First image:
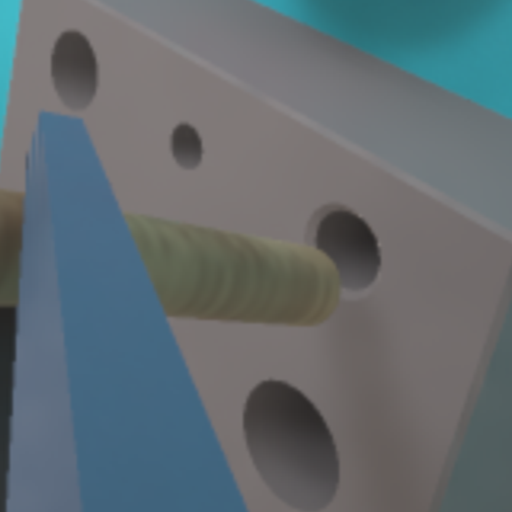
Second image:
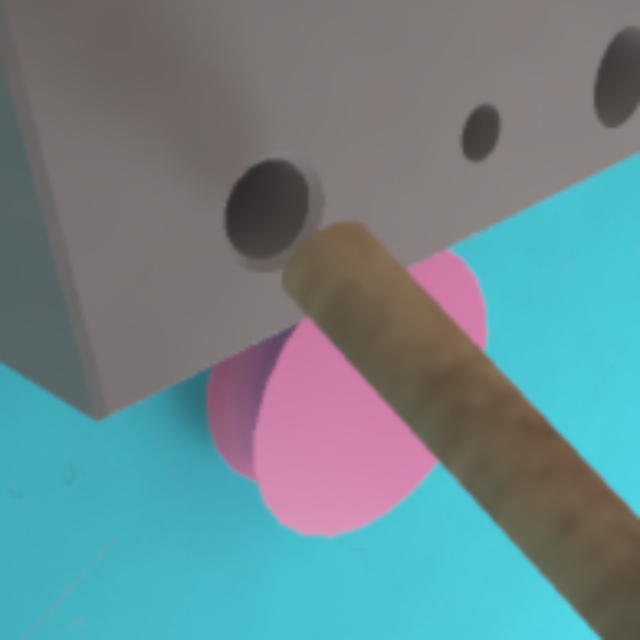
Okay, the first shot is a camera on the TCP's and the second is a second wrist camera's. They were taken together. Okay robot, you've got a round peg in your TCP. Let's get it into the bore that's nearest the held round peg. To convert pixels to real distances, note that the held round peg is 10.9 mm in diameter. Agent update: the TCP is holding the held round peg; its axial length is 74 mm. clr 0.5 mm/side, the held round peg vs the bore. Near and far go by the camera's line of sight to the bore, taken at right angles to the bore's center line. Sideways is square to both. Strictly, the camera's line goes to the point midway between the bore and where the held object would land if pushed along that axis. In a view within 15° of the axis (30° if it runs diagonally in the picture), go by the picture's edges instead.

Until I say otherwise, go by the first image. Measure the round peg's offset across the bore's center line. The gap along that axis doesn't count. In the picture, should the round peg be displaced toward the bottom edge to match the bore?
No
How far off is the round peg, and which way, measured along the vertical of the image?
3.1 mm toward the bottom
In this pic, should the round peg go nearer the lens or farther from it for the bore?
Farther
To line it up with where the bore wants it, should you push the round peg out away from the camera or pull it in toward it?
Push out
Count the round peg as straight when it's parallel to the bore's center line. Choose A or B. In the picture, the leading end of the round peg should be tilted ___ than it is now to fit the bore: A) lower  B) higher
B
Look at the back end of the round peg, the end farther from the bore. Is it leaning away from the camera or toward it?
Toward it
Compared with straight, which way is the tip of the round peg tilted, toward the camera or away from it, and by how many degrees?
Away from the camera, 19°
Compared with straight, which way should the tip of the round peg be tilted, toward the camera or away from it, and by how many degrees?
Toward the camera, 19°
